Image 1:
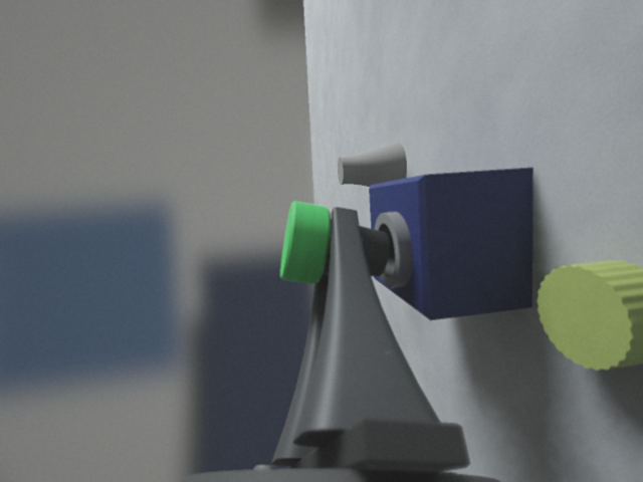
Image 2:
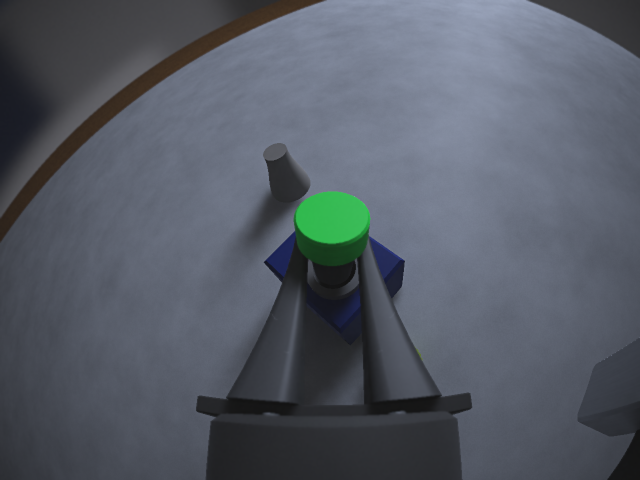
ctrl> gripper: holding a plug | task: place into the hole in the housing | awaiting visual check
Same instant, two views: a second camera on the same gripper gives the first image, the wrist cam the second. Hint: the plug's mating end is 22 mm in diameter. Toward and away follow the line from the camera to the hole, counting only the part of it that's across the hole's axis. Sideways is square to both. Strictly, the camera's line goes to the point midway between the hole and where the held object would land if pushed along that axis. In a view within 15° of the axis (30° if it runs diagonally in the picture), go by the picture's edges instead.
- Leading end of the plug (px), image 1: [380, 254]
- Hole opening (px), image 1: [385, 250]
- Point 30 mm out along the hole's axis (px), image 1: [312, 257]
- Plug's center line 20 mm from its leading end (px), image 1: [332, 247]
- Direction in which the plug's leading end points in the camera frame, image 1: [0.98, 0.15, 0.16]
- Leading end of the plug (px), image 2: [332, 269]
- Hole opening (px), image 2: [334, 268]
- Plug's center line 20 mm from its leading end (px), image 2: [332, 244]
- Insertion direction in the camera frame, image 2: [0.22, 0.49, 0.85]
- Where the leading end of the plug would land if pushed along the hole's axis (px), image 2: [333, 271]
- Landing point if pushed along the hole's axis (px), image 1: [386, 253]

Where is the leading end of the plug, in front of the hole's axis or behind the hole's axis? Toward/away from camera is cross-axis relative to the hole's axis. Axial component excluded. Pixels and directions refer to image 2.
In front

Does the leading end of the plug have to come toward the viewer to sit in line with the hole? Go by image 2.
No

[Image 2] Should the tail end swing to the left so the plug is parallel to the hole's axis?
Yes

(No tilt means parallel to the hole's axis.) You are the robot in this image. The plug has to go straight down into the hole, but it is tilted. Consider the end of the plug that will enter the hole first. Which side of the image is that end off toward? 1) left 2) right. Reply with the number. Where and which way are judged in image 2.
1

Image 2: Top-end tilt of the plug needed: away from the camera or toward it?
The top end needs tilting 6° toward the camera.
